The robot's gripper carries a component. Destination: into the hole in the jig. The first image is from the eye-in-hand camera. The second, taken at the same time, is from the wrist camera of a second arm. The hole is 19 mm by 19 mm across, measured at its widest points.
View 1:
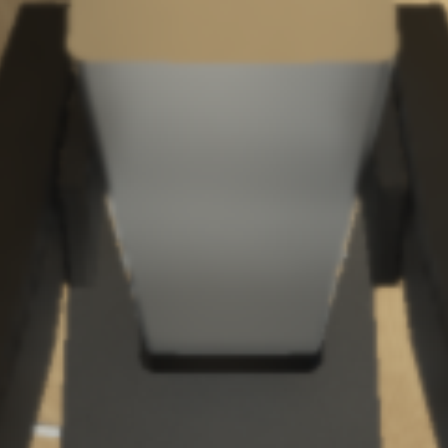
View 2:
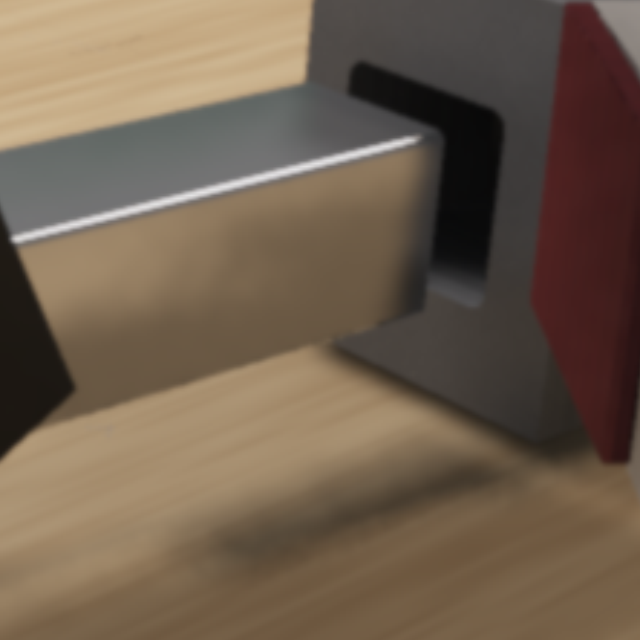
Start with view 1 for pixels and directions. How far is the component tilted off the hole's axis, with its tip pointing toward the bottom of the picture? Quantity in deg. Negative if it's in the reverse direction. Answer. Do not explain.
0
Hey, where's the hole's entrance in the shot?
[230, 290]
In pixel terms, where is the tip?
[232, 274]
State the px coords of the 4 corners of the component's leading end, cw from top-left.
[148, 197], [315, 197], [320, 353], [145, 353]
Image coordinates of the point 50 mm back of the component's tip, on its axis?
[232, 102]
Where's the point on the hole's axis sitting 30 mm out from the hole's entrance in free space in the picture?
[230, 211]
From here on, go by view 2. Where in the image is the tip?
[362, 195]
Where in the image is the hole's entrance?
[415, 182]
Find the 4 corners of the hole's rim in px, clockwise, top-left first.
[351, 56], [507, 113], [482, 313], [331, 245]
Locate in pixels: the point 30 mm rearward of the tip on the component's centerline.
[111, 261]
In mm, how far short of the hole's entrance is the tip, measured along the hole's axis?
6.8 mm
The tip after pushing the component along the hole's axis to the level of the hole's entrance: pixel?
[414, 182]
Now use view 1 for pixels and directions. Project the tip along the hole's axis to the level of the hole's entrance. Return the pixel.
[232, 290]
